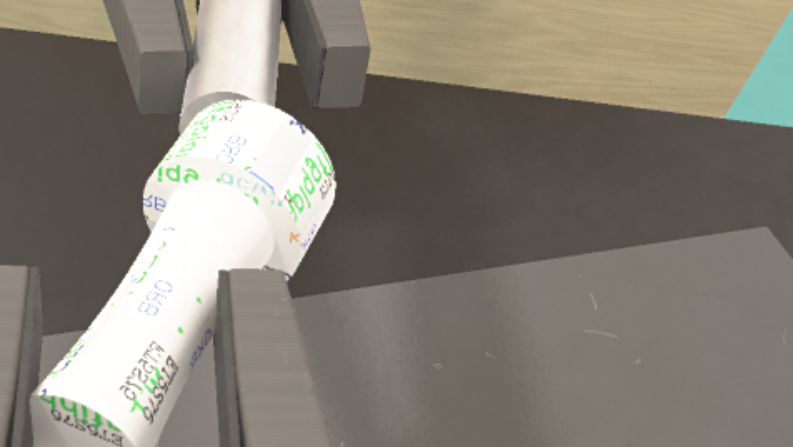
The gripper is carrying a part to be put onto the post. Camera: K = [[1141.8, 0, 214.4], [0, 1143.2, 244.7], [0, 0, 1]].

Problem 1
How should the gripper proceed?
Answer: Tilt the part's rear end 19.2 degrees right, pivoting on its leading end. Move the part 6.3 mm left and 0.5 mm towards the camera. Then guide it straight on.
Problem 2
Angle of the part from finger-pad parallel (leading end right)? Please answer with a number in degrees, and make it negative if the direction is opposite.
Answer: 26.3
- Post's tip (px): [226, 130]
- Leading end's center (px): [258, 168]
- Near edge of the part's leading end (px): [265, 103]
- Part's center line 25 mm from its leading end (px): [198, 261]
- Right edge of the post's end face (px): [272, 134]
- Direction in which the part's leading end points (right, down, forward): [0.40, -0.63, 0.67]
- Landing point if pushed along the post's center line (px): [261, 136]
